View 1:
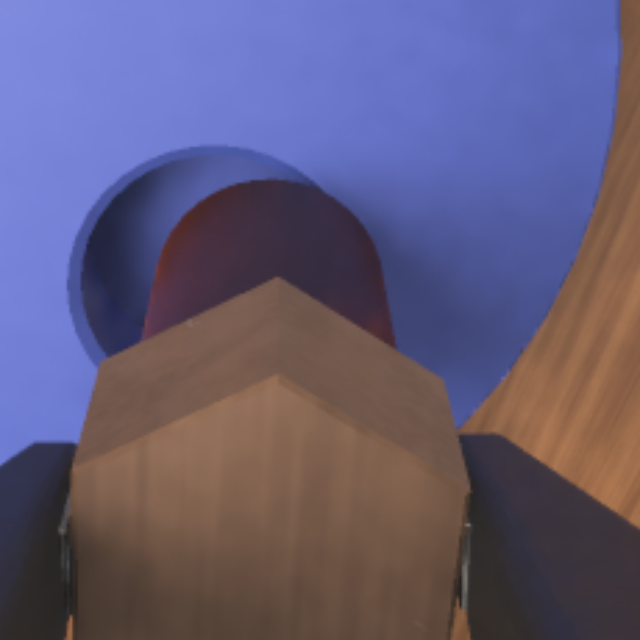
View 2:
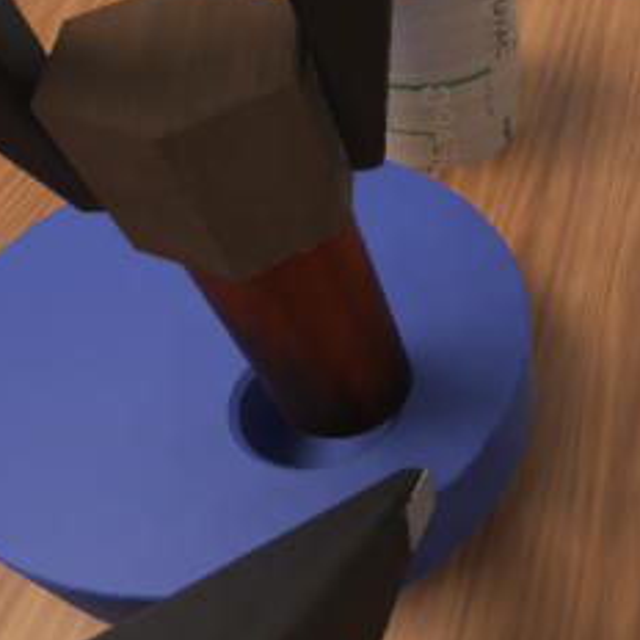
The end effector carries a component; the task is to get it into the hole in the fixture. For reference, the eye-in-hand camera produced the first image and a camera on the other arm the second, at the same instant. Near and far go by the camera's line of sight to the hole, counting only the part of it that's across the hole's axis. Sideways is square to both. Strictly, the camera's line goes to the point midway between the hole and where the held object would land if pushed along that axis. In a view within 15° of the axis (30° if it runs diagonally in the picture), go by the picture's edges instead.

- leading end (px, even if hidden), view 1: [269, 286]
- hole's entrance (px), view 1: [215, 290]
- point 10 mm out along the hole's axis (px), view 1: [216, 320]
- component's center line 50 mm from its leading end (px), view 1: [266, 471]
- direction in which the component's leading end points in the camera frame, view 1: [0.01, -0.46, 0.89]
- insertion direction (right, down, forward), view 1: [-0.04, -0.46, 0.89]
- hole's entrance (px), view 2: [317, 398]
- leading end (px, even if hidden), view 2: [348, 388]
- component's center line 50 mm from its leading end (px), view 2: [242, 183]
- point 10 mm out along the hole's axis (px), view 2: [302, 367]
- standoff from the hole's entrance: 1 mm
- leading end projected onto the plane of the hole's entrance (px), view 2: [349, 390]
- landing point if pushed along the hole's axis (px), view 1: [269, 284]
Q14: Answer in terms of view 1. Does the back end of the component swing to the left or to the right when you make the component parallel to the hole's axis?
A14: right
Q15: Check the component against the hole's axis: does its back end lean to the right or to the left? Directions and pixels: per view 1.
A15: left
